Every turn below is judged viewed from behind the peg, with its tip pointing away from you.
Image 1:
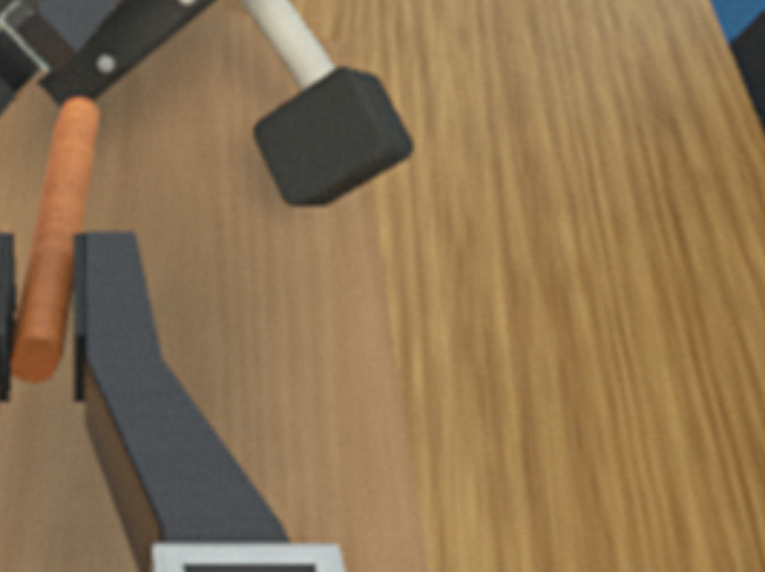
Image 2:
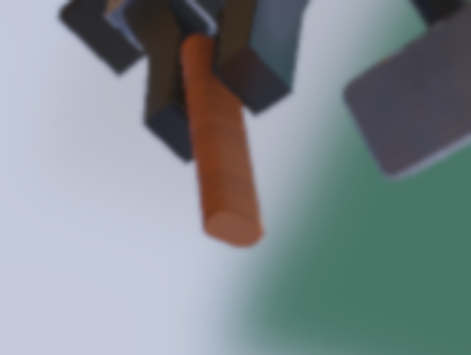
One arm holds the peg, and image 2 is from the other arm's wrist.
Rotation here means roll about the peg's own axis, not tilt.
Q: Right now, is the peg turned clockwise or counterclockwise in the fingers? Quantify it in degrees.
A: clockwise, 17°
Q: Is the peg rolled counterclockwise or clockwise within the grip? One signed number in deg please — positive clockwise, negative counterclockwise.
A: +17
